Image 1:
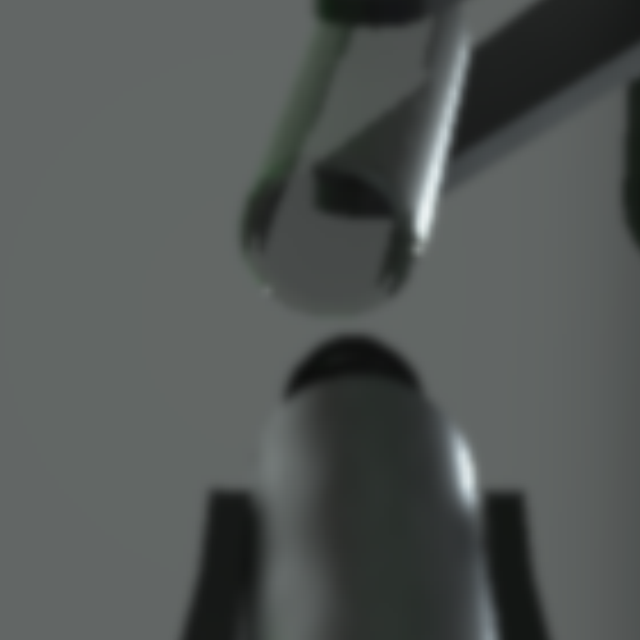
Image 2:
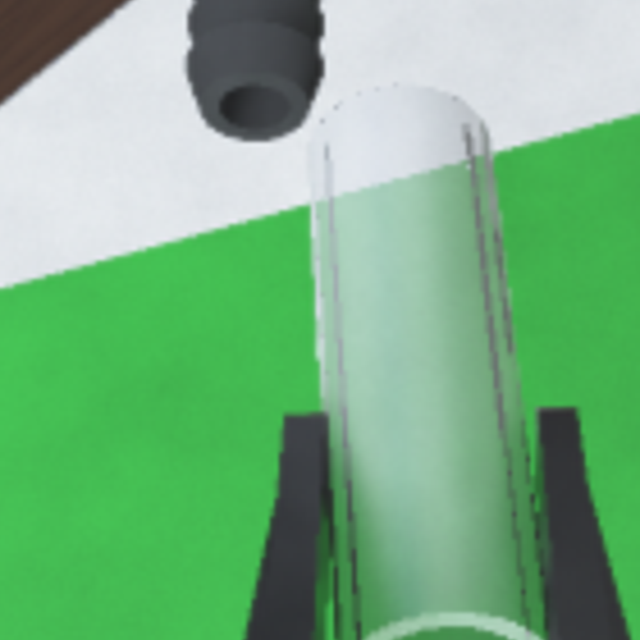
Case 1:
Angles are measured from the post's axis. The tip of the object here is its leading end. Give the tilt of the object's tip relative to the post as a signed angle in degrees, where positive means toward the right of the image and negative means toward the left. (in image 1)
-8.0°

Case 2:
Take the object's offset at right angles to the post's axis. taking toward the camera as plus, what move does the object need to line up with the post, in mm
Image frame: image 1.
-10.4 mm

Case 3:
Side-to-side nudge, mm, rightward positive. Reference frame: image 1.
1.0 mm

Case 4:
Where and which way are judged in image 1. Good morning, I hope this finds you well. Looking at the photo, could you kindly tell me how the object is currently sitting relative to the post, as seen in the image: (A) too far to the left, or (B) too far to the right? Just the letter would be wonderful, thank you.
A

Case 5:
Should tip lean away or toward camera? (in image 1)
toward
